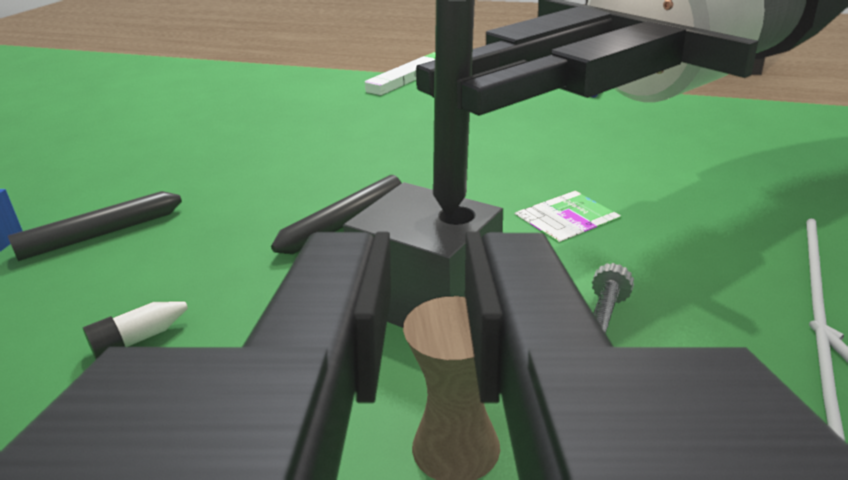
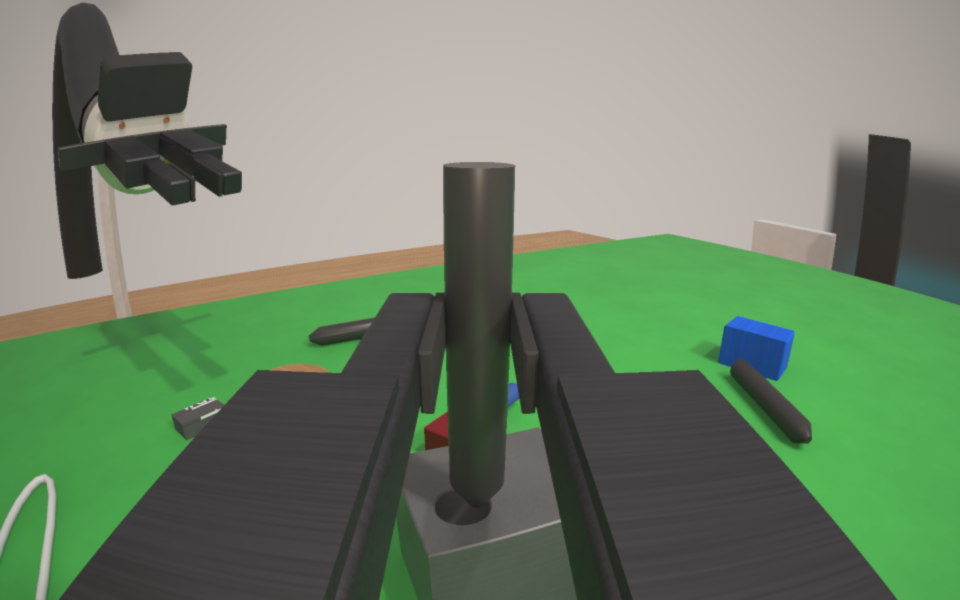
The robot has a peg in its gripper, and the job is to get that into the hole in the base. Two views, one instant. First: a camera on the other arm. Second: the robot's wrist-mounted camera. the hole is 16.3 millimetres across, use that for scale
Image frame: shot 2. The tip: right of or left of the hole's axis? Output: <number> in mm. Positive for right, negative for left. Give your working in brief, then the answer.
Tip at [476, 502], hole at [462, 505]
Gap along the axis ≈ 0.3 mm
Pushed straight in, it lands at [476, 502]
Its miss has a component of 14.5 px right
Scale that way ≈ 3.4 px/mm
Offset = 14.5 / 3.4 = 4.3 mm
Answer: 4.3
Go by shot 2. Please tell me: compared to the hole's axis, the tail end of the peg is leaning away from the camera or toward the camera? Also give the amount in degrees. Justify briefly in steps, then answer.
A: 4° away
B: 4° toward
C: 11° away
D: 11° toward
If it were straight, the peg would be seen about 49° from end-on
It's seen about 45° from end-on
Its tail end leans 49 - 45 = 4° toward the camera, so its tip points away from the camera
Answer: B
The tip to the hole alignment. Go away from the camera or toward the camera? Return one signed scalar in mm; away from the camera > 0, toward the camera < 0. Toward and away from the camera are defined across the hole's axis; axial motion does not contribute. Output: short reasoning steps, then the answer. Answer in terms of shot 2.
Shot 2: tip at [476, 502], hole at [462, 505]
Shot 1: tip at [449, 212], hole at [456, 215]
Let g be the gap along the axis, d the offset away from shot 2's camera, and s the offset to the right in shot 2
s ≈ 4.3 mm
In shot 2 it looks 0.9 mm out along the axis: 0.75 g + 0.66 d - 0.01 s = 0.9
In shot 1 it looks 1.6 mm out along the axis: 0.87 g - 0.31 d + 0.38 s = 1.6
Solving: g = 0.3 mm, d = 1.0 mm
Answer: -1.0
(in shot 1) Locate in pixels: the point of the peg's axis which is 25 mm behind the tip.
[450, 161]
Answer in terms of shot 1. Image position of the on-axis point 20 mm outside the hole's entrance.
[456, 176]
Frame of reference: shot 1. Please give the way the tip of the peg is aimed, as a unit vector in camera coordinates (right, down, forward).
[-0.01, 0.88, 0.48]
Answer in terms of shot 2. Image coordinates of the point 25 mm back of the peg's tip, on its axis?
[477, 436]
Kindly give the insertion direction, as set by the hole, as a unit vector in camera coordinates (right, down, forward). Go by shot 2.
[0.00, 0.96, 0.29]
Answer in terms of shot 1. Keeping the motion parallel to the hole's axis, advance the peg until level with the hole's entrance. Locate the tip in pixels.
[449, 212]
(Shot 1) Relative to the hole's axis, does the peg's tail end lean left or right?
right
